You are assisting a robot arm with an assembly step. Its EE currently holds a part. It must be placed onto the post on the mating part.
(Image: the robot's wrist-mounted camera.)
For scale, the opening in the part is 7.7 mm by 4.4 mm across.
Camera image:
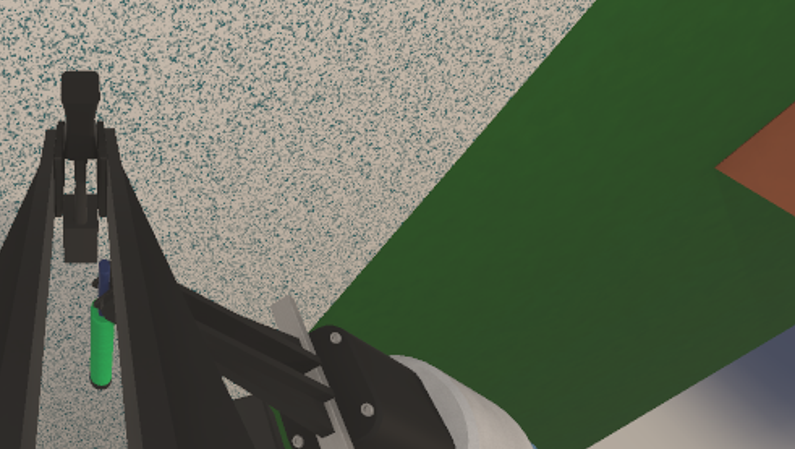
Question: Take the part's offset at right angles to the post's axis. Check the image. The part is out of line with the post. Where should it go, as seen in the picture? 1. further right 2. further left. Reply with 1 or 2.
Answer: 1

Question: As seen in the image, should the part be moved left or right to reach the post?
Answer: Right

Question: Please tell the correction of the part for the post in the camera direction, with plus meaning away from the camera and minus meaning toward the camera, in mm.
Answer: +1.7 mm

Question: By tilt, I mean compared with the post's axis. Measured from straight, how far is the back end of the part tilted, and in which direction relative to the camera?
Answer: 4.0°, toward the camera

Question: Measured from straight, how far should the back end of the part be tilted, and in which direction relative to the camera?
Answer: 4.0°, away from the camera
